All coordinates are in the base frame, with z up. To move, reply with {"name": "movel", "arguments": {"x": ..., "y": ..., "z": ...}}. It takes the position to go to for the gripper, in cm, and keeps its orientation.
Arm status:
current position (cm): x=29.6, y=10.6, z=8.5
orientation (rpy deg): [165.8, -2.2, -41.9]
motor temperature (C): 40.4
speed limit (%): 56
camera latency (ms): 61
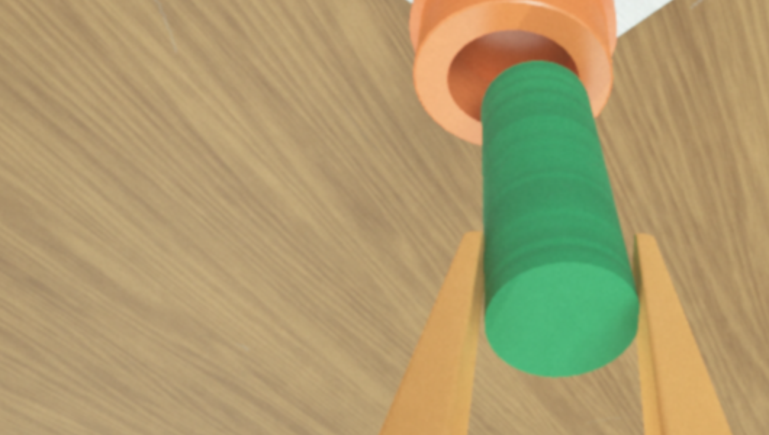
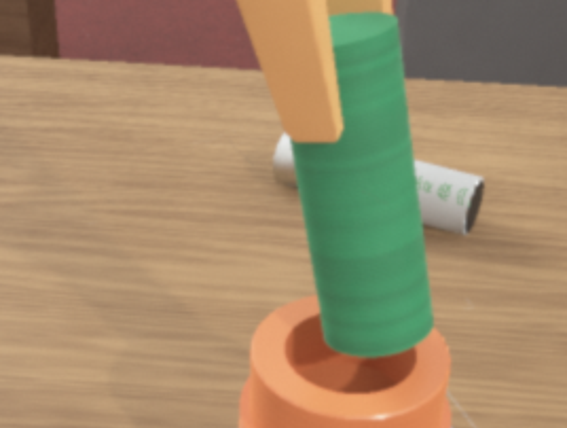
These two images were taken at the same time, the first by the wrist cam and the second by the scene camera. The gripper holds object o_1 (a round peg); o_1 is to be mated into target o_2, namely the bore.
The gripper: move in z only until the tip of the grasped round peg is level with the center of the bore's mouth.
{"name": "movel", "arguments": {"x": 29.6, "y": 10.6, "z": 8.1}}
